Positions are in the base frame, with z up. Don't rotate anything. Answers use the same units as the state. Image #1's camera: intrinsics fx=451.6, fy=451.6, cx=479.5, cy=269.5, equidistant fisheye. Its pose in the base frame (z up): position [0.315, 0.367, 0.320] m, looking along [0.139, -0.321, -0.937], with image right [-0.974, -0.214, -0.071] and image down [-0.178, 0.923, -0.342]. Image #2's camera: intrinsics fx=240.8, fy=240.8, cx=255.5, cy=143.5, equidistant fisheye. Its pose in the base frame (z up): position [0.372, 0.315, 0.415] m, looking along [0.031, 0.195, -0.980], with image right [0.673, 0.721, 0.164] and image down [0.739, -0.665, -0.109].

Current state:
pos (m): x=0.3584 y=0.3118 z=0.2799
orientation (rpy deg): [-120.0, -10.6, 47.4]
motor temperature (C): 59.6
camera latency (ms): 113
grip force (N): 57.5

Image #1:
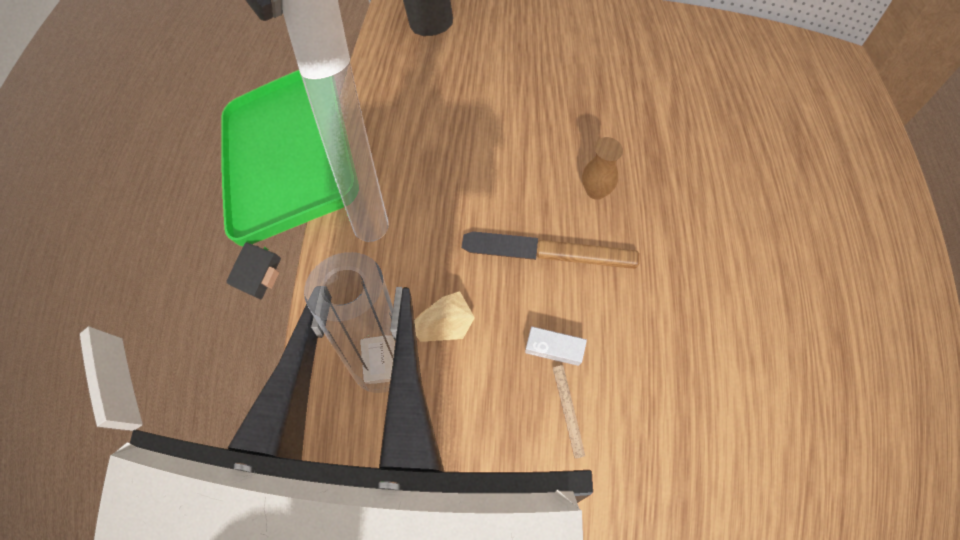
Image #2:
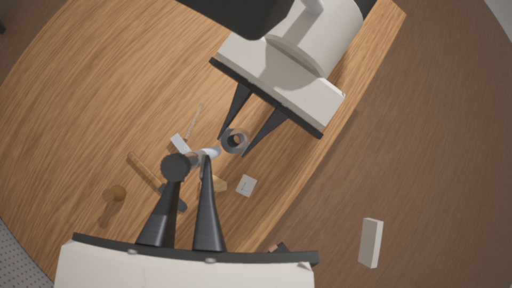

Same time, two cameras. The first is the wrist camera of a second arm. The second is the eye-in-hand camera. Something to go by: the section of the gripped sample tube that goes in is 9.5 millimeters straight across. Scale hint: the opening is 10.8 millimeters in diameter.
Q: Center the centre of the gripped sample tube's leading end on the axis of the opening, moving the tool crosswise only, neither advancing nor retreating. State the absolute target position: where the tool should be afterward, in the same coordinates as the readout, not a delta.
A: x=0.3617 y=0.3266 z=0.2842
